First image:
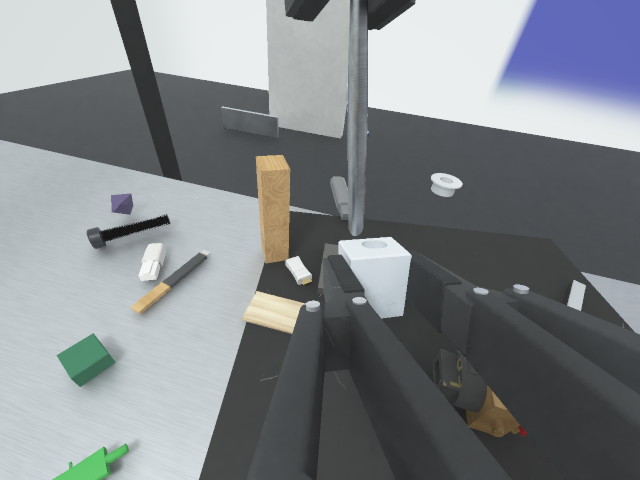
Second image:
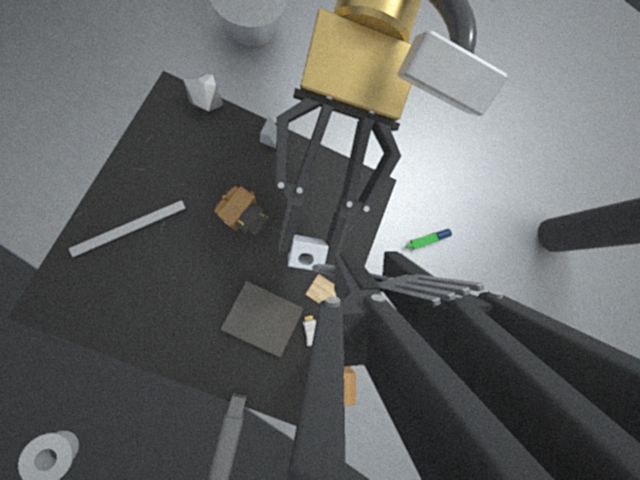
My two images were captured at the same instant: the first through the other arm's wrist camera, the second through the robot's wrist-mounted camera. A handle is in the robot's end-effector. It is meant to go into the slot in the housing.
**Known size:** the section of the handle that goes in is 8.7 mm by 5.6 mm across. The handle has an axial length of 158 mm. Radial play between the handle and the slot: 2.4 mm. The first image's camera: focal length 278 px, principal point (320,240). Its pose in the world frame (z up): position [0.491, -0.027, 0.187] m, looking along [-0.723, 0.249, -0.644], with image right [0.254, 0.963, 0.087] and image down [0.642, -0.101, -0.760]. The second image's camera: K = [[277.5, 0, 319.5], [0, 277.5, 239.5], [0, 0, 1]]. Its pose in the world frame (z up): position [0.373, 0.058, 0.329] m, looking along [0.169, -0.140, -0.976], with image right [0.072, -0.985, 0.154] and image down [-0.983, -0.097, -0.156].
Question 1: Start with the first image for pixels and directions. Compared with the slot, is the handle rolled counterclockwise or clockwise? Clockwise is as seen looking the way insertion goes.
counterclockwise
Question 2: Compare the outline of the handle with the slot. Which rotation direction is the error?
Counterclockwise
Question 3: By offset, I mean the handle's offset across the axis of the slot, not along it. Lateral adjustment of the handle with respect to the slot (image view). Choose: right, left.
Right
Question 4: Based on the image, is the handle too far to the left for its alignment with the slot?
Yes
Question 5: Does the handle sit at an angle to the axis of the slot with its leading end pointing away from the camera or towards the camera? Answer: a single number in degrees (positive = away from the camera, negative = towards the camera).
15
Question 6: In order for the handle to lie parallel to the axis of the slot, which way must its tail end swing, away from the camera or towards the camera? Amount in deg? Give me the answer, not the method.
away, 15°
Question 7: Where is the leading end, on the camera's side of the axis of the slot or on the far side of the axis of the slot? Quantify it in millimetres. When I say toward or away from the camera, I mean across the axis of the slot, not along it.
far side, 0.9 mm
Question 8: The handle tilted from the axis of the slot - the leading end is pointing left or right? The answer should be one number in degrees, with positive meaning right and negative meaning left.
2
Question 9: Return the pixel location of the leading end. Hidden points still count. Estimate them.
(356,233)
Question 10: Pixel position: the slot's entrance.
(374,244)
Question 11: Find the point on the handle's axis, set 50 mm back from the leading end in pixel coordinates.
(357,133)
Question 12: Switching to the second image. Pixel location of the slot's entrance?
(306,259)
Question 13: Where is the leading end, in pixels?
(315,267)
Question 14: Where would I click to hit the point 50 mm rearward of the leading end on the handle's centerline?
(335,270)
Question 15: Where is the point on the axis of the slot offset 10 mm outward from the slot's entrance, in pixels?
(307,261)
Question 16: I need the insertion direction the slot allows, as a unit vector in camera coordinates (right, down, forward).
[-0.12, -0.16, 0.98]
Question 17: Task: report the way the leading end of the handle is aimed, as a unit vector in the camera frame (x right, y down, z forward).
[-0.28, 0.04, 0.96]
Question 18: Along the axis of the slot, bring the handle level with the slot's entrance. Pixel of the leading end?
(315,265)
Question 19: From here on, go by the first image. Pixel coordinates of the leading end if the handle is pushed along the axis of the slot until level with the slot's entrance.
(355,242)
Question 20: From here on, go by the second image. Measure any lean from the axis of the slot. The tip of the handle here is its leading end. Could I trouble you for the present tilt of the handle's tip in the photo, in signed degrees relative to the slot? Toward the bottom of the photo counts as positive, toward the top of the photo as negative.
+11°
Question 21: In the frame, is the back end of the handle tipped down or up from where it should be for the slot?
up
